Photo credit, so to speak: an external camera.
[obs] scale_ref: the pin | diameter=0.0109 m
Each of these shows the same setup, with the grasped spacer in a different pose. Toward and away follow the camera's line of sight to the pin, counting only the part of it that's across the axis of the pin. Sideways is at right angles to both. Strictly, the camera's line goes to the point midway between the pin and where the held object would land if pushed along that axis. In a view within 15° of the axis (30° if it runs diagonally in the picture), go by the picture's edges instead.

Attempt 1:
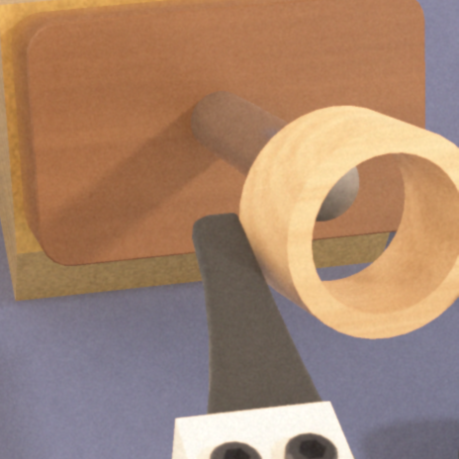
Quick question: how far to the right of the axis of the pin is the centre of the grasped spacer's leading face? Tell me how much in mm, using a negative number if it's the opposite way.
0

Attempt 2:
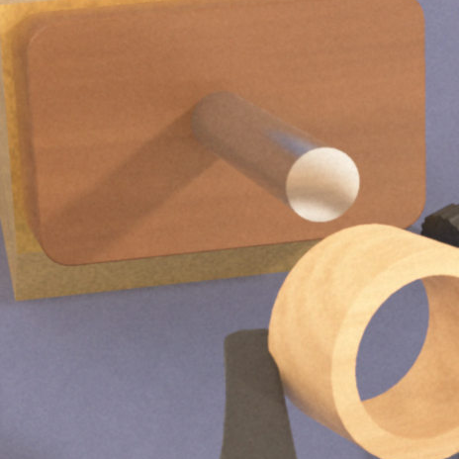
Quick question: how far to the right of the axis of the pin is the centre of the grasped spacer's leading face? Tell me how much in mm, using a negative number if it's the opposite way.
2

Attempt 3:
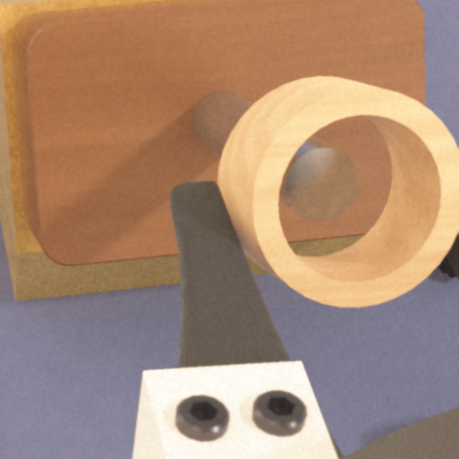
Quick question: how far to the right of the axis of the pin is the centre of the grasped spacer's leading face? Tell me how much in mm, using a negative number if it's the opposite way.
-3

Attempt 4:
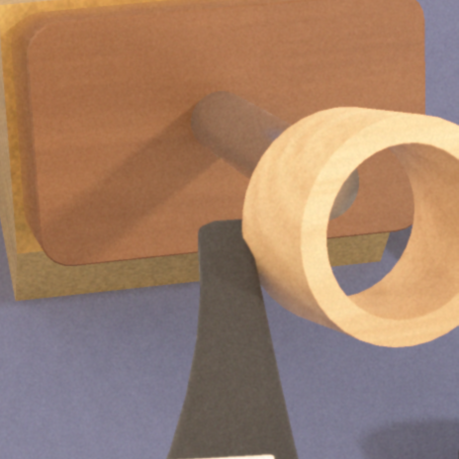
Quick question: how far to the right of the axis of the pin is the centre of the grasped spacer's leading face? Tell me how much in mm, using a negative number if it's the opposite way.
-4

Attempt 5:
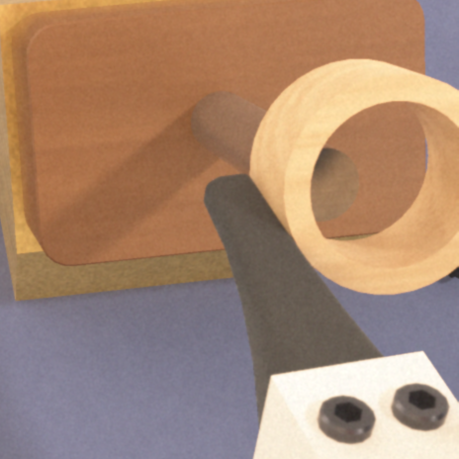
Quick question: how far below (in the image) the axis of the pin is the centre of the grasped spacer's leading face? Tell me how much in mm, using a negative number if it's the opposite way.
-5

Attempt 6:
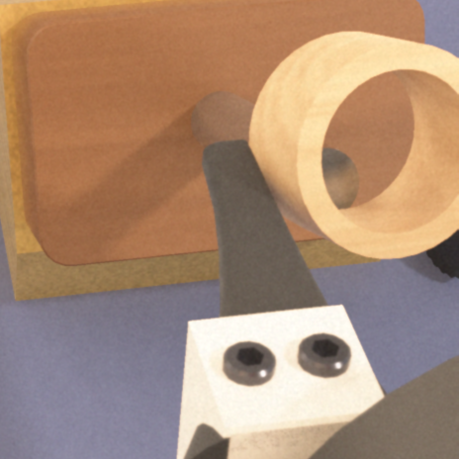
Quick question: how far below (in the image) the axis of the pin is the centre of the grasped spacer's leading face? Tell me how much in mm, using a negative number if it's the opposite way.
-8
